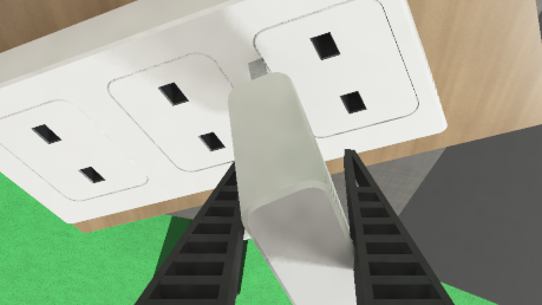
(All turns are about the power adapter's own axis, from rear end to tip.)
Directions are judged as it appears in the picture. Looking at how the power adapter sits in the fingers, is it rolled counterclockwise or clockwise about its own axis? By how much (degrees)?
18° counterclockwise
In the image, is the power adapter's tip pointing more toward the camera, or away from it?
away
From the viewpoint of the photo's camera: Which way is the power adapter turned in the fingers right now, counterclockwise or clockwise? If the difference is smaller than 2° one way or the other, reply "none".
counterclockwise
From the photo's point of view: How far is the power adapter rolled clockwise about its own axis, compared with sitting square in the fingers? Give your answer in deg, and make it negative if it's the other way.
-18
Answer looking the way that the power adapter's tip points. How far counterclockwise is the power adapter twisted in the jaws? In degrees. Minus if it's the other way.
18
